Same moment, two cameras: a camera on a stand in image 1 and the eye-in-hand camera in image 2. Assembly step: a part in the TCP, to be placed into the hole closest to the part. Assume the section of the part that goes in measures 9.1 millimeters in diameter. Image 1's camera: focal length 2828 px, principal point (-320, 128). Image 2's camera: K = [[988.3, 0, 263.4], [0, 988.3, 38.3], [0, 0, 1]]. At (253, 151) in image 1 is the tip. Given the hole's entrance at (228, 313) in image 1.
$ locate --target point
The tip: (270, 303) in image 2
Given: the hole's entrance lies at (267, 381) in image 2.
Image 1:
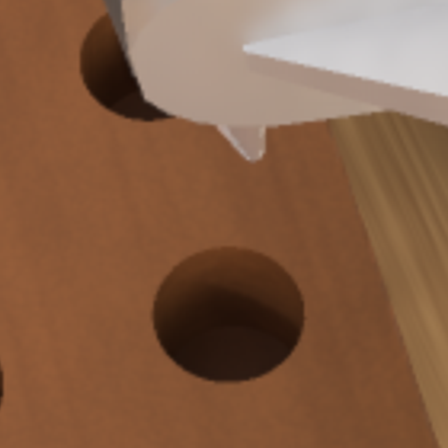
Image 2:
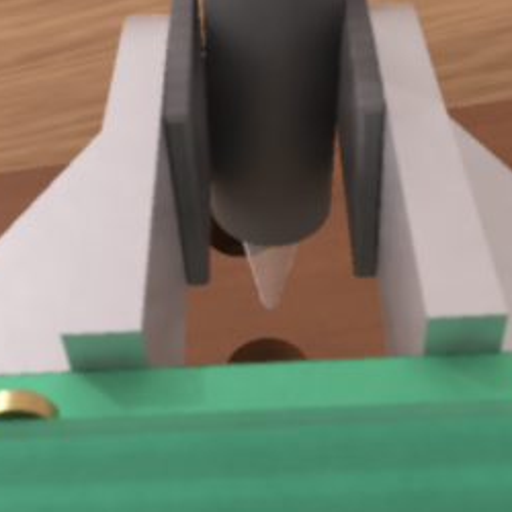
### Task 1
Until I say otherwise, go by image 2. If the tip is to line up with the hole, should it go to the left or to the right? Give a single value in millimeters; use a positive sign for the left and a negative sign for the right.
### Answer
1.1

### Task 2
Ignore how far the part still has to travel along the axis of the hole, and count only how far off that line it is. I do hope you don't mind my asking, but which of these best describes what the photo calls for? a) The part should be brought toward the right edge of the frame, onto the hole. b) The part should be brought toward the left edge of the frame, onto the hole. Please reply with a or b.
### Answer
b

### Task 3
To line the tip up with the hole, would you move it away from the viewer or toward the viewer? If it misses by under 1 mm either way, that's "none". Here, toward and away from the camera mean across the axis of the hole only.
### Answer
away

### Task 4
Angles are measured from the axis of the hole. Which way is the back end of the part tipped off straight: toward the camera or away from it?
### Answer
The back end is tipped away from the camera.

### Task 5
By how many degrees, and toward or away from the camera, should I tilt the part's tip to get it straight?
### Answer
8 degrees, away from the camera.
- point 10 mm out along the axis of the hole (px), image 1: (224, 268)
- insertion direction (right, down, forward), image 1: [0.20, 0.48, 0.86]
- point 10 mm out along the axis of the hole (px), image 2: (265, 350)
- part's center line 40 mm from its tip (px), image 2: (272, 65)
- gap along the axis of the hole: 29.7 mm
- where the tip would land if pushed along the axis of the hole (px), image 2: (276, 401)
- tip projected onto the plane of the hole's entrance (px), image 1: (261, 297)

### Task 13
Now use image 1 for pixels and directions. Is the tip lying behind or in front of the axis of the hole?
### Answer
behind

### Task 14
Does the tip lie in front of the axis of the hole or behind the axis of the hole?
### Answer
behind
